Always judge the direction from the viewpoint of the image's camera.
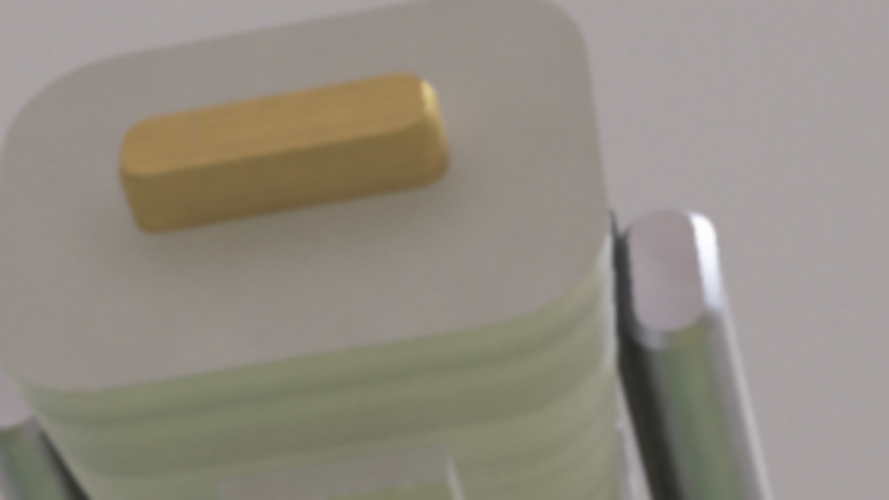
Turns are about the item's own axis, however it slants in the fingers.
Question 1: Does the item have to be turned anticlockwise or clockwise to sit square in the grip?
clockwise
